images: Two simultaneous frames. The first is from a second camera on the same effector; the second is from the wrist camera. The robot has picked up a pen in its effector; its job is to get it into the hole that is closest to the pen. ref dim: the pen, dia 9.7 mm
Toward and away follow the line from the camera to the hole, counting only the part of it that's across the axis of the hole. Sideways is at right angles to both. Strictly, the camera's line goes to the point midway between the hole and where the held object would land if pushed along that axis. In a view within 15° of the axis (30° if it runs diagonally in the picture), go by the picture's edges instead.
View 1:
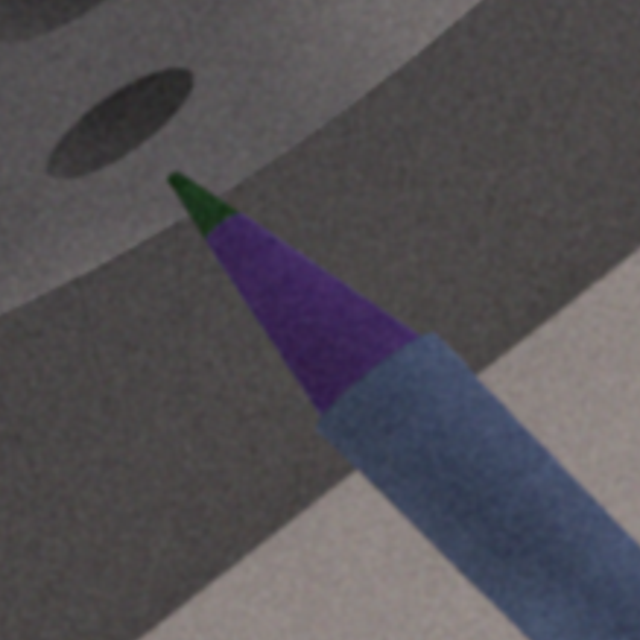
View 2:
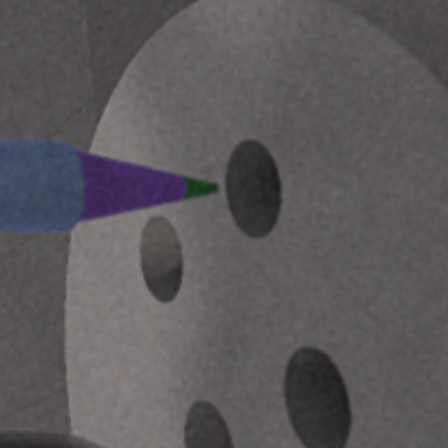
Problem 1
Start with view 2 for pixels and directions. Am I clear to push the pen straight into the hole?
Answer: Yes. It's lined up and straight, so push it straight in.
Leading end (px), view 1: [172, 175]
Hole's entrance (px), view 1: [122, 123]
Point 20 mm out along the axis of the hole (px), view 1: [365, 367]
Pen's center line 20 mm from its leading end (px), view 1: [410, 415]
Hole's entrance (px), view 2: [252, 188]
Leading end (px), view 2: [216, 188]
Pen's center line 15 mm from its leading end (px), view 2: [82, 186]
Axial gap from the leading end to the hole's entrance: 4 mm
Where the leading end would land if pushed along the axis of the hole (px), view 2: [252, 188]
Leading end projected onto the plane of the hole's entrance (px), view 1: [121, 124]
